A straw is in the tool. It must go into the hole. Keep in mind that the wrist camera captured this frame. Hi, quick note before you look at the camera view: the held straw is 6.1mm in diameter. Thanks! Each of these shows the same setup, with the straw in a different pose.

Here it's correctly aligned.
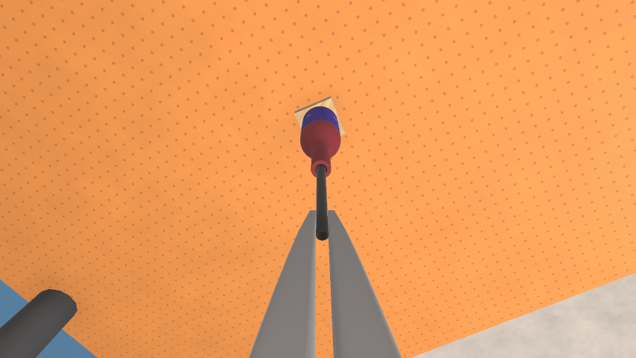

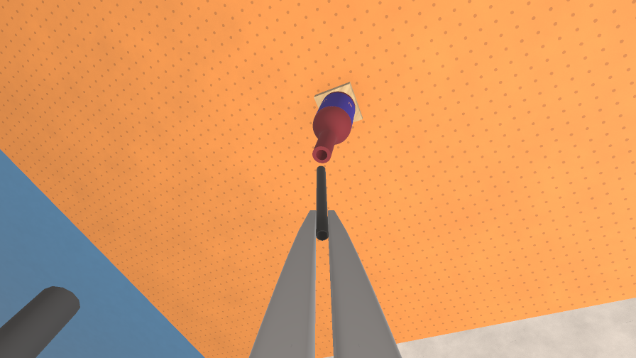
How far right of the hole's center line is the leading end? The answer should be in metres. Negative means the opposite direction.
0.0030
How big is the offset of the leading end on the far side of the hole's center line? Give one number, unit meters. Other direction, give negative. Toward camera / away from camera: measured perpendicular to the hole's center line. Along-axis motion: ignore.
0.0001
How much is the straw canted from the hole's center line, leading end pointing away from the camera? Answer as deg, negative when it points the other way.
7
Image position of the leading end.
[321, 169]
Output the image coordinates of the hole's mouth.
[321, 154]

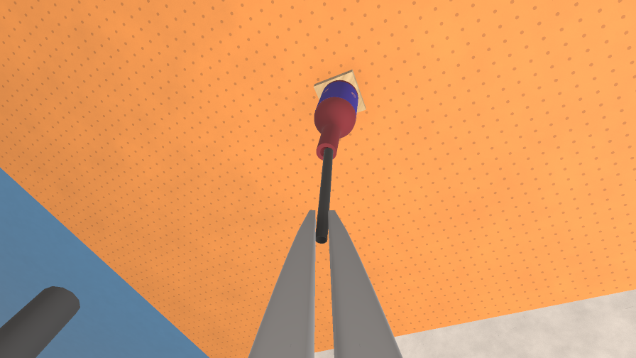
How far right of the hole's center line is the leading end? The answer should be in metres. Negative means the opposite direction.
0.0014
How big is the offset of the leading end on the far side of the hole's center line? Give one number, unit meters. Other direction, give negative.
-0.0033
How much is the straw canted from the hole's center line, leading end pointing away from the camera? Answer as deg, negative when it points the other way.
-6
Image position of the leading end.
[328, 151]
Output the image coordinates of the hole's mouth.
[326, 152]

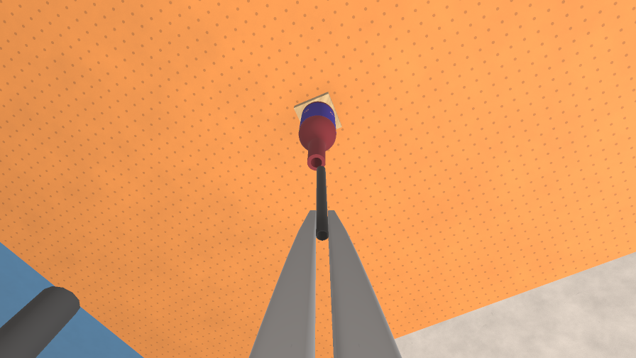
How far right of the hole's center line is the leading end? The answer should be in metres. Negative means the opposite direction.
0.0035
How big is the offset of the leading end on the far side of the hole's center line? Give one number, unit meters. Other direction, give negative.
-0.0061
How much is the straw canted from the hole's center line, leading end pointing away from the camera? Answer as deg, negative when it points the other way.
2
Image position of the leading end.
[321, 169]
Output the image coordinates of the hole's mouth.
[316, 162]

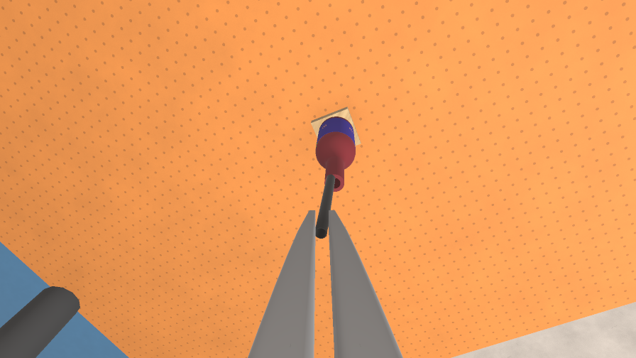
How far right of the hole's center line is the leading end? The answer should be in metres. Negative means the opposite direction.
-0.0027
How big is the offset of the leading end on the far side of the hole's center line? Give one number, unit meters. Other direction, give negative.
-0.0038
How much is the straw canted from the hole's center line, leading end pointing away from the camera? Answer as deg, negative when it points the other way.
6
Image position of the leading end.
[330, 178]
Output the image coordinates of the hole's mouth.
[334, 183]

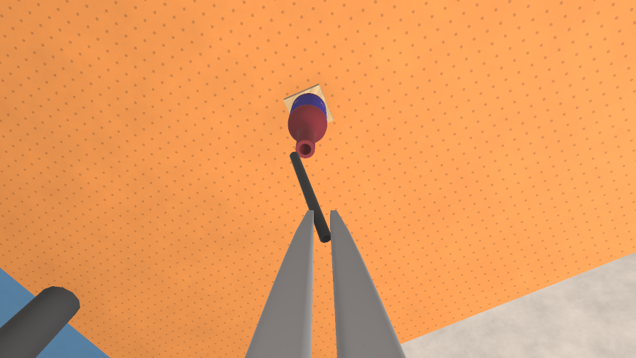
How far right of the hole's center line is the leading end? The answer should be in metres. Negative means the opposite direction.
-0.0069
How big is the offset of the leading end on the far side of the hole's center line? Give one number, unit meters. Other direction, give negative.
-0.0020
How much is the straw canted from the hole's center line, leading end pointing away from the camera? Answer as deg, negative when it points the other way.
-10
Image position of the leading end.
[294, 155]
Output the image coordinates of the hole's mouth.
[305, 149]

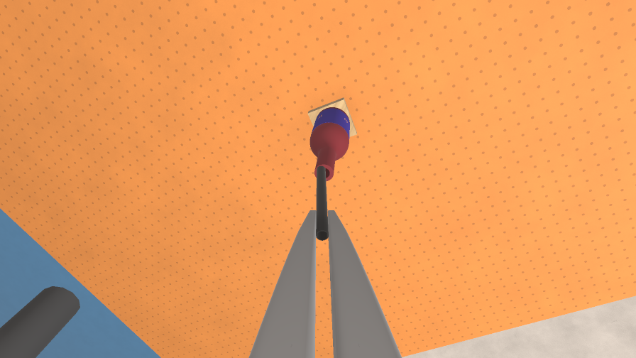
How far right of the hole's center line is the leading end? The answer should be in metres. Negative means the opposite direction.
-0.0025
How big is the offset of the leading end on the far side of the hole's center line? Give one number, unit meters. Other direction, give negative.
-0.0069
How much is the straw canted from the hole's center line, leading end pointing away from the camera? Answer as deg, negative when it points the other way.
3
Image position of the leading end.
[321, 169]
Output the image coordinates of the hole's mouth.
[324, 173]

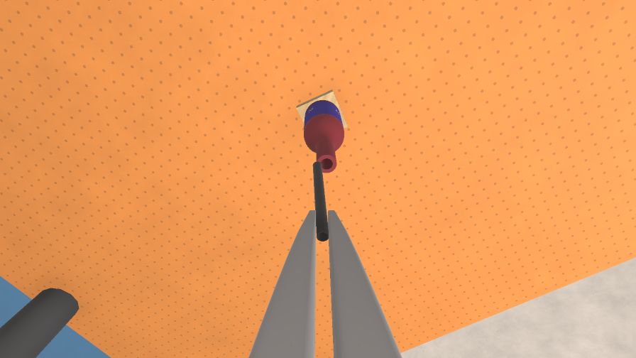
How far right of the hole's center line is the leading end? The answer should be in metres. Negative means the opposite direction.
-0.0064
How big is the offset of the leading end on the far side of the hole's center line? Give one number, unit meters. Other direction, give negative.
-0.0005
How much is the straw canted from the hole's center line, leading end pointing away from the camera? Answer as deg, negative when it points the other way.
-2
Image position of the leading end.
[317, 165]
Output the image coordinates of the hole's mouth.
[326, 164]
